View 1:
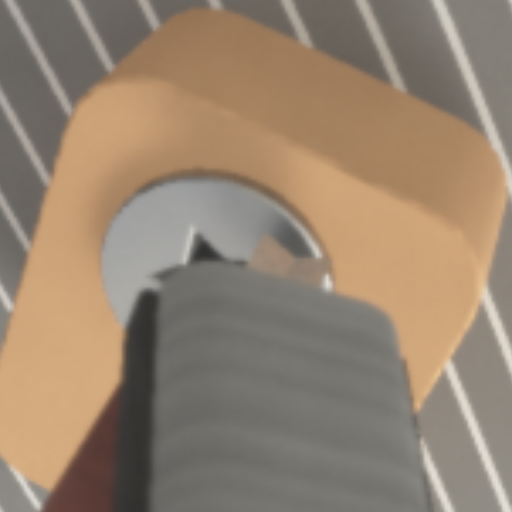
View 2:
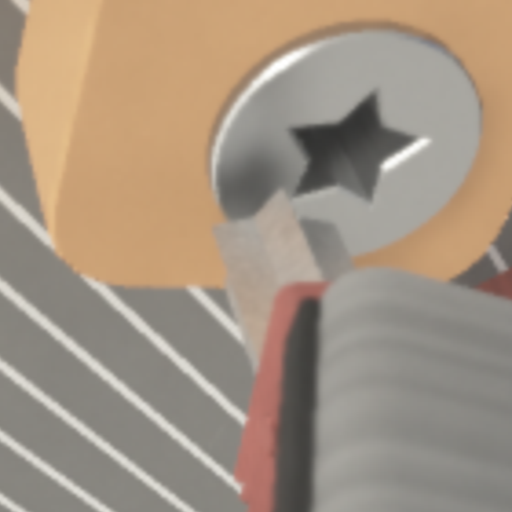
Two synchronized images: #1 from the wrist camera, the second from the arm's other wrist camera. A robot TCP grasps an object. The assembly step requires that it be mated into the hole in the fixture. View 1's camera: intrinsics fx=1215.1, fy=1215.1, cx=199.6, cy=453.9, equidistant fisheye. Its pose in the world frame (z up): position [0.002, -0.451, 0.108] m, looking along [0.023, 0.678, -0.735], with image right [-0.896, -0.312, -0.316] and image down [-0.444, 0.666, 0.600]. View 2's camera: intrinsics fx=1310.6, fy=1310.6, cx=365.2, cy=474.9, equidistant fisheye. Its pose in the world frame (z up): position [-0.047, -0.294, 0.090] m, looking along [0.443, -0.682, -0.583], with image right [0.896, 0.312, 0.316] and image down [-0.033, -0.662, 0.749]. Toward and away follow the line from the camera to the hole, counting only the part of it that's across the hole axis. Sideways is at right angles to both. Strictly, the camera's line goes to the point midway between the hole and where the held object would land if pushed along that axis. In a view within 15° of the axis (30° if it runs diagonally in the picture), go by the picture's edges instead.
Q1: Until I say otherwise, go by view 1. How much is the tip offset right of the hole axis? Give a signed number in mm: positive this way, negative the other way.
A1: 7.4
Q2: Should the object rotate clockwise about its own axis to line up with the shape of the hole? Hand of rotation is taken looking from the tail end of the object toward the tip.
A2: yes
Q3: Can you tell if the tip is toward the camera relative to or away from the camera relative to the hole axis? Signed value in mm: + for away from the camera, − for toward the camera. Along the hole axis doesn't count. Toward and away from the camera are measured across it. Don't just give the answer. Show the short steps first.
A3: View 1: tip at (286, 283), hole at (211, 288)
View 2: tip at (269, 239), hole at (351, 154)
Let g be the gap along the axis, d the offset away from view 1's camera, and s the offset to the right in view 1
s ≈ 7.4 mm
In view 1 it looks -5.1 mm out along the axis: 0.58 g + 0.81 d - 0.03 s = -5.1
In view 2 it looks 3.7 mm out along the axis: 0.66 g - 0.53 d - 0.53 s = 3.7
Solving: g = 4.3 mm, d = -9.1 mm
Answer: -9.1
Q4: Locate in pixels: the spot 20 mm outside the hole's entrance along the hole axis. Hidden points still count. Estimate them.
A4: (156, 378)
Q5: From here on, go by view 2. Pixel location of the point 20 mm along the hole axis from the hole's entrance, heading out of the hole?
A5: (416, 277)
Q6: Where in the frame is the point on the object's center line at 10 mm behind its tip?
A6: (294, 302)
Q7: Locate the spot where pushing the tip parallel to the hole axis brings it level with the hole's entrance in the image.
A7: (258, 213)
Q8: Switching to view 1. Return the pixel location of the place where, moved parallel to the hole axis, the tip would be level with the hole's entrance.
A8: (296, 265)
